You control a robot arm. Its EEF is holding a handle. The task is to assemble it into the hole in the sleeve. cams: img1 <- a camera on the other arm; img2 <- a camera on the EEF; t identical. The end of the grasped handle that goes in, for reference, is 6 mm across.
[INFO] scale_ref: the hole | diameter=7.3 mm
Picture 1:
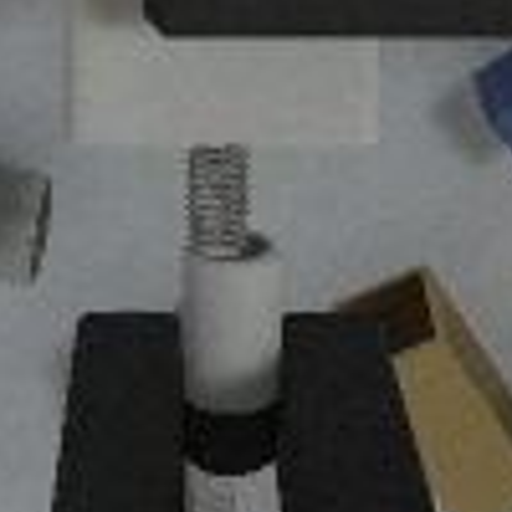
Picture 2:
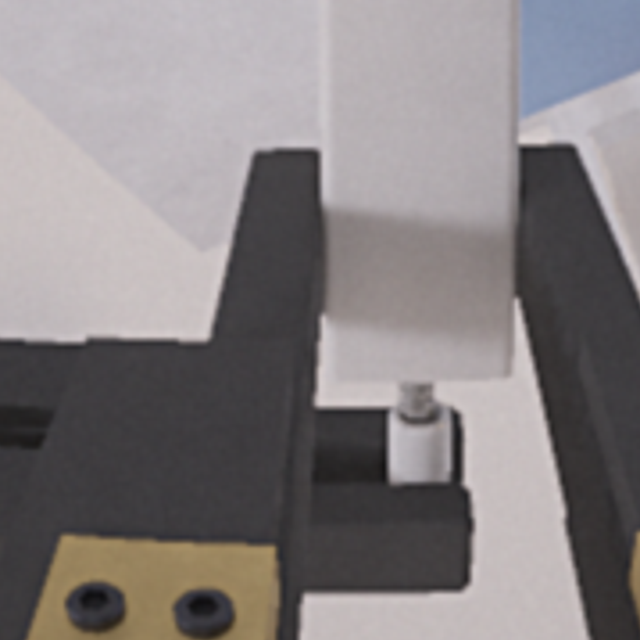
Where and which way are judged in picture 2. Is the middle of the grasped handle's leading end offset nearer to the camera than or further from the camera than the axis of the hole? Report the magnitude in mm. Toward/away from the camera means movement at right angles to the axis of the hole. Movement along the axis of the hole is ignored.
Further, 1.5 mm
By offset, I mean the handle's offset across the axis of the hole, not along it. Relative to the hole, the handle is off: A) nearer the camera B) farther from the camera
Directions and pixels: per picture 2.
B
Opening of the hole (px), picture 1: (232, 245)
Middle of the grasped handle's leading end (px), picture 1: (217, 246)
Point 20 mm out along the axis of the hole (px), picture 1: (235, 49)
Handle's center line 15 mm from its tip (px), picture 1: (218, 100)
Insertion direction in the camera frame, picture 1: [0.00, 0.96, 0.29]
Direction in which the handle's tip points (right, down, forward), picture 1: [0.00, 0.96, 0.29]
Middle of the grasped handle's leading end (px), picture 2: (416, 406)
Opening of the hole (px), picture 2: (420, 412)
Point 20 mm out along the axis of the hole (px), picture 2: (421, 310)
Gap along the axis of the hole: 0.2 mm
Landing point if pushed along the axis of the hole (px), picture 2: (416, 407)
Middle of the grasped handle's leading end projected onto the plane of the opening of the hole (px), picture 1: (217, 247)
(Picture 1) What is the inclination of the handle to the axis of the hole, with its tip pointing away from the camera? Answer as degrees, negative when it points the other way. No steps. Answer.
0
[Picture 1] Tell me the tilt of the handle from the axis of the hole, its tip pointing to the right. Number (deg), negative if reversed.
0
